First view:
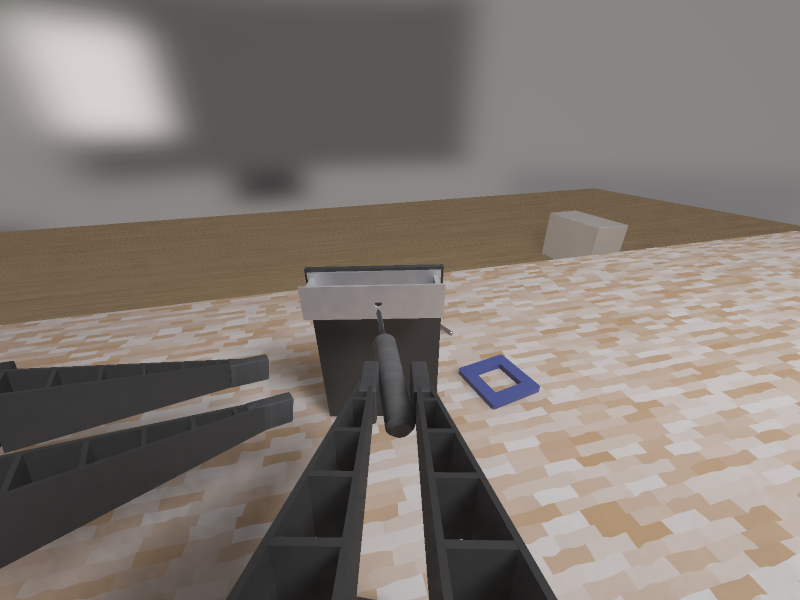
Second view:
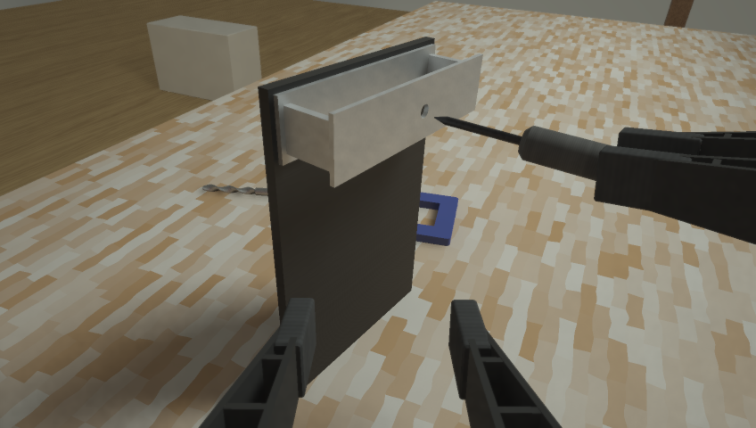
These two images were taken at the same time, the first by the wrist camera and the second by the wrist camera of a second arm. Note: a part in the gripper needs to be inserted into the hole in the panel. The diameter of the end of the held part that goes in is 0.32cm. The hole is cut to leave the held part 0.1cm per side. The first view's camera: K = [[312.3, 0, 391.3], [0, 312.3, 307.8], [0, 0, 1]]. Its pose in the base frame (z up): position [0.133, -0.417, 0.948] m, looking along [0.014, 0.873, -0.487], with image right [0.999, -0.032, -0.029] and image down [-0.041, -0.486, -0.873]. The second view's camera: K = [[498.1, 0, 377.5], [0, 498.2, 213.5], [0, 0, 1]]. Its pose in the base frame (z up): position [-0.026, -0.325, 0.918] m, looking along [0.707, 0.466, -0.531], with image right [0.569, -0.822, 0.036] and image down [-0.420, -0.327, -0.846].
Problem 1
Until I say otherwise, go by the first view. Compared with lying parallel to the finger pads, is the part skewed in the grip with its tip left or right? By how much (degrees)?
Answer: 9° left

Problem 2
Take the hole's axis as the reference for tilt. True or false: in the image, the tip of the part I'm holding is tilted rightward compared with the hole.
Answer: False

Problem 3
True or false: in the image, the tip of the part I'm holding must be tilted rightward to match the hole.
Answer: True

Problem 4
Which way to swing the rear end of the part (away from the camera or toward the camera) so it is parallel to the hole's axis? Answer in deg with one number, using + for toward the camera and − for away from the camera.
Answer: 1

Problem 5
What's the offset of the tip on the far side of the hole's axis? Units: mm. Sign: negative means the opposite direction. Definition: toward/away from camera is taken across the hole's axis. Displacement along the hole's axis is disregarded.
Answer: 1

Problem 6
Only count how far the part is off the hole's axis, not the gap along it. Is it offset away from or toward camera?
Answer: Away
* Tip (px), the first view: (377, 309)
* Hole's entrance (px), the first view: (378, 304)
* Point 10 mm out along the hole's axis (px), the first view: (377, 311)
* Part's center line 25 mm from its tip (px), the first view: (382, 332)
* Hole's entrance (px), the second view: (424, 111)
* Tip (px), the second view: (434, 117)
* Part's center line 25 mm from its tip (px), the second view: (501, 135)
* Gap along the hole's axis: 4 mm
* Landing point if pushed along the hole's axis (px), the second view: (424, 114)
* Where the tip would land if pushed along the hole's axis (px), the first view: (378, 305)
